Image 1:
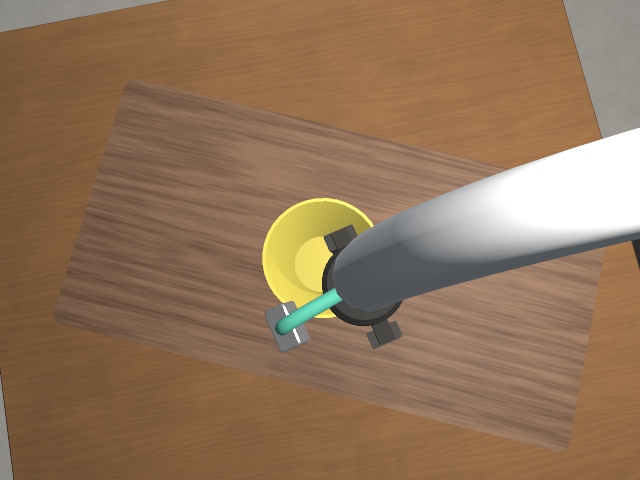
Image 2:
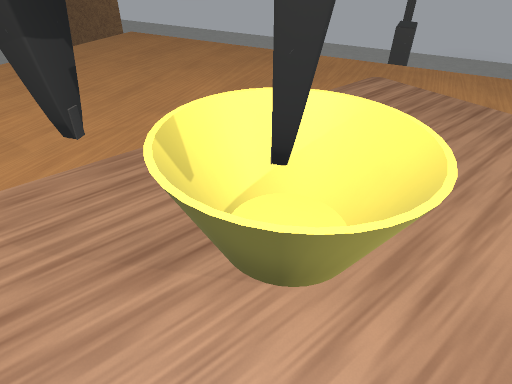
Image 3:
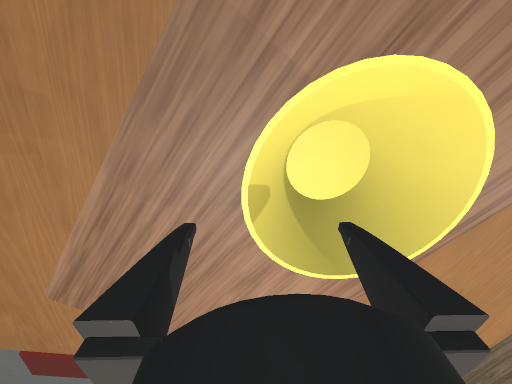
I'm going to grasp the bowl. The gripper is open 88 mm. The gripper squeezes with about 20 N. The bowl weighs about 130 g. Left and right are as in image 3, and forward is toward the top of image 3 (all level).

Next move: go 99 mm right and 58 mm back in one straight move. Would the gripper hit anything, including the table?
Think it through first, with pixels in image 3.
Path of the gripper's tip: [267, 226] to [396, 285]
Height above the table: 57 mm to 57 mm
After 48 mm, a finger hits the bowl at [400, 257].
Answer: Yes
